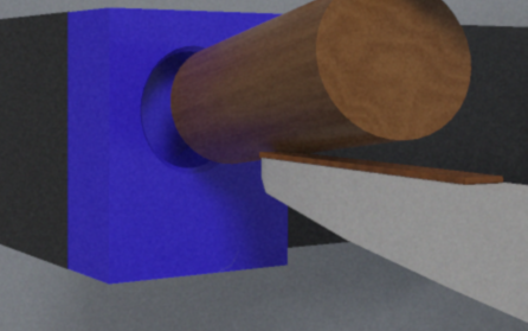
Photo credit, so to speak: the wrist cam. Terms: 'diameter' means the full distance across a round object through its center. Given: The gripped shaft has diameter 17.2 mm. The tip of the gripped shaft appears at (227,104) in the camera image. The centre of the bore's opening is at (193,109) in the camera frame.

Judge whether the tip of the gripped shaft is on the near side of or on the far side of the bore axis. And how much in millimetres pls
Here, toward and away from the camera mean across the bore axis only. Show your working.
Tip at (227,104), bore at (193,109)
Gap along the axis ≈ 6.9 mm
Pushed straight in, it lands at (196,102)
Its miss has a component of 2.4 px to the far side
Scale that way ≈ 5.33 px/mm
Offset = 2.4 / 5.33 = 0.5 mm
Answer: Far side, 0.5 mm
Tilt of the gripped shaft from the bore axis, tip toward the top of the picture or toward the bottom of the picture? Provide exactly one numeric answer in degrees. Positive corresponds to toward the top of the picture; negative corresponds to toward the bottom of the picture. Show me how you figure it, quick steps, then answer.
Tip at (227,104)
30 mm back along its center line: (340,71)
If it were straight, that would be at (403,112)
The difference has a component of 37.1 px toward the top of the picture
At about 8.76 px/mm, that's 37.1 / 8.76 = 4.2 mm
Its back end leans asin(4.2 / 30) = 8° that way, so its tip points toward the bottom of the picture
Answer: -8
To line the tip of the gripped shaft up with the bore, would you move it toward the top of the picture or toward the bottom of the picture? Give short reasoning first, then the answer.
Tip at (227,104), bore at (193,109)
Gap along the axis ≈ 6.9 mm
Pushed straight in, it lands at (196,102)
Its miss has a component of 7.2 px toward the top of the picture
Scale that way ≈ 6.63 px/mm
Offset = 7.2 / 6.63 = 1.1 mm
Answer: Down
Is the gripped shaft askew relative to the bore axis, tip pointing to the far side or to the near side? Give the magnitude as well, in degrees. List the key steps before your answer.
Tip at (227,104)
30 mm back along its center line: (340,71)
If it were straight, that would be at (403,112)
The difference has a component of 53.4 px to the near side
At about 6.38 px/mm, that's 53.4 / 6.38 = 8.4 mm
Its back end leans asin(8.4 / 30) = 16° that way, so its tip points to the far side
Answer: Far side, 16°
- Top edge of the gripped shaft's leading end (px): (226,45)
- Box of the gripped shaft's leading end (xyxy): [170, 46, 283, 163]
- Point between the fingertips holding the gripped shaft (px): (274,72)
